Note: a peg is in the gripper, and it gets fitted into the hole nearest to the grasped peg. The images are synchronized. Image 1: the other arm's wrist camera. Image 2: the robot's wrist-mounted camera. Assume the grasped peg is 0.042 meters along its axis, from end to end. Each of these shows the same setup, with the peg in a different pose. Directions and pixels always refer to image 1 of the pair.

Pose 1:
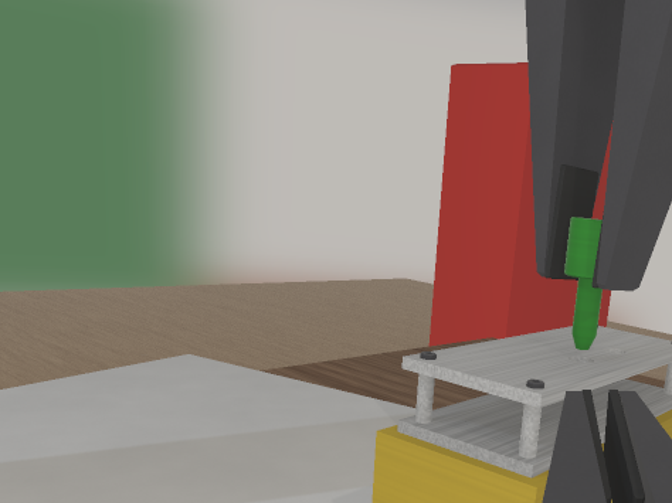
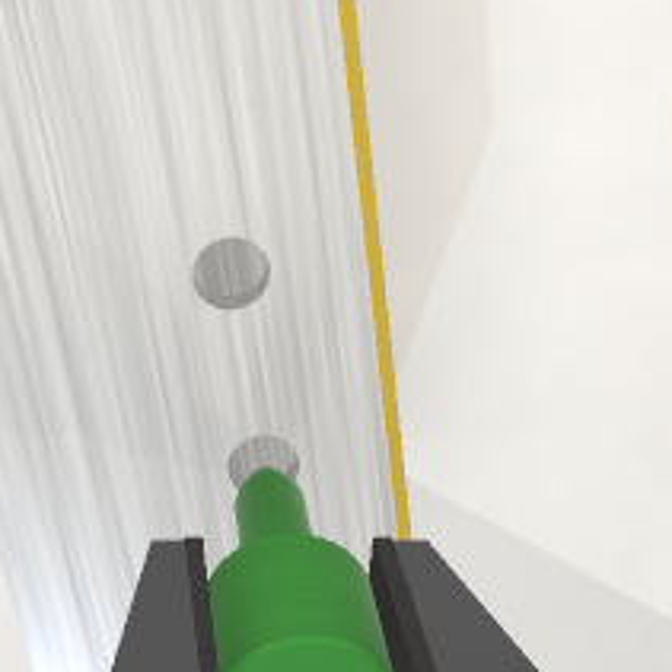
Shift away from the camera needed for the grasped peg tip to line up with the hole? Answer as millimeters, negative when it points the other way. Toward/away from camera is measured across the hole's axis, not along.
0.0
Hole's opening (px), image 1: (580, 359)

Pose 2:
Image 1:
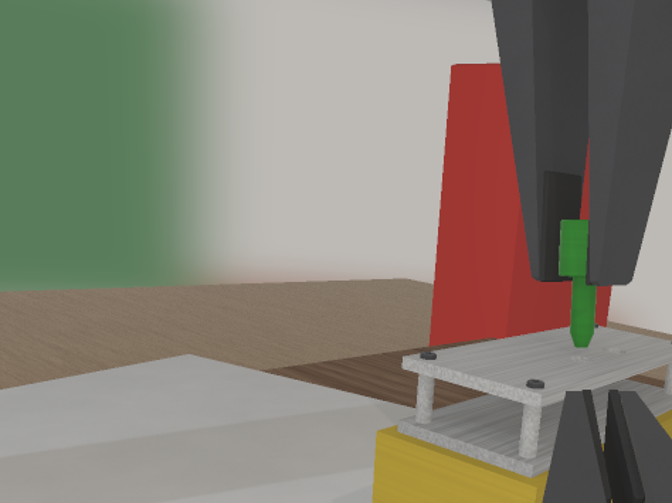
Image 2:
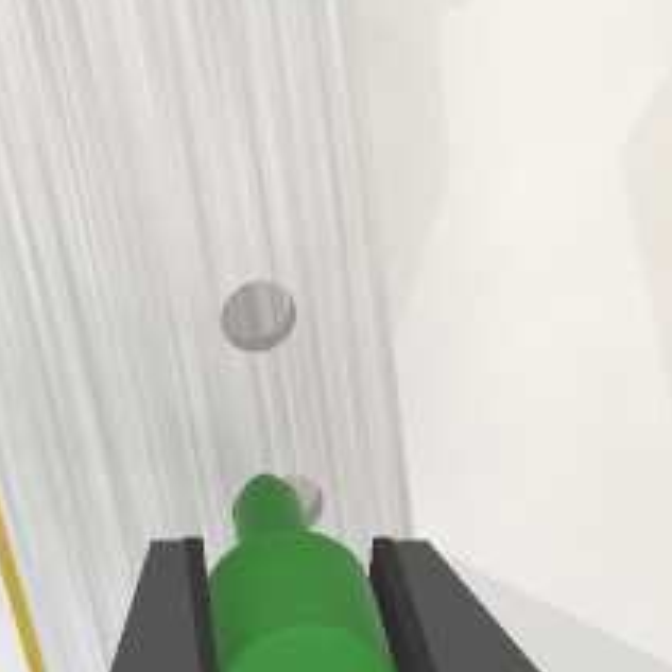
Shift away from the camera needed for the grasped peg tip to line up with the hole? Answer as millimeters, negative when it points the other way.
-5.8
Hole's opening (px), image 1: (580, 359)

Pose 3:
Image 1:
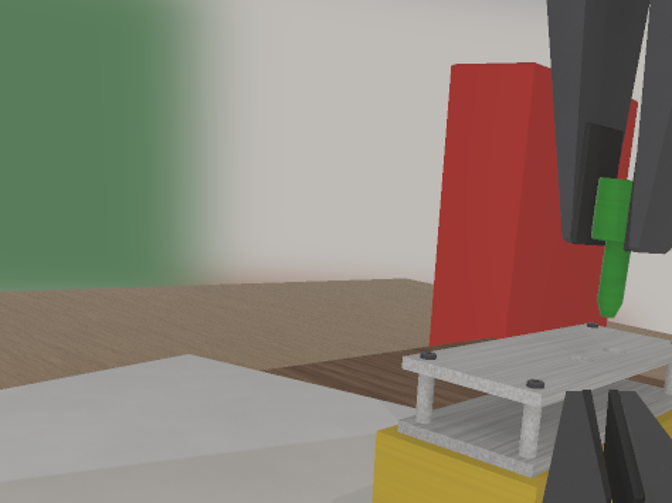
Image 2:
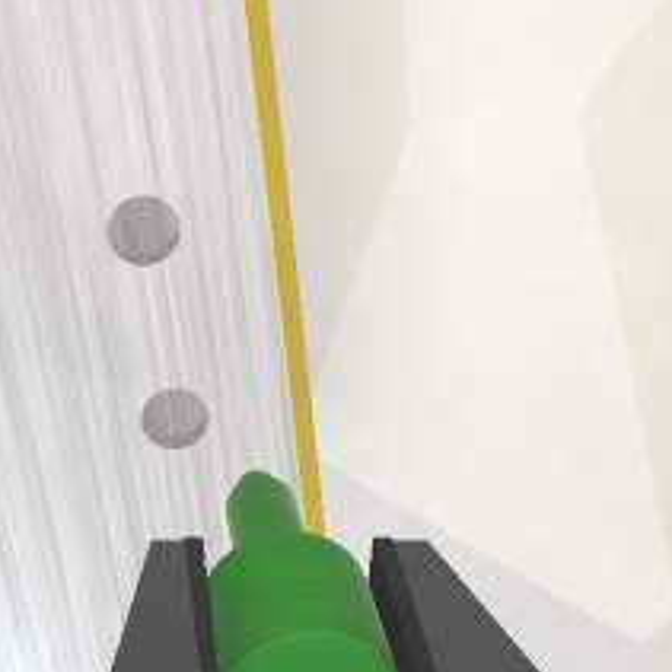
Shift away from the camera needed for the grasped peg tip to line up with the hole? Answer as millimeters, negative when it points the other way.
5.7
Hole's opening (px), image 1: (580, 359)
